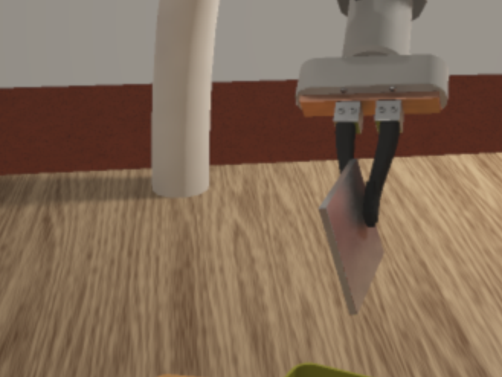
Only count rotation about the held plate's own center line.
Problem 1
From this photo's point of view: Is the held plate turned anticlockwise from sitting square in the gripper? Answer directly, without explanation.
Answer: yes
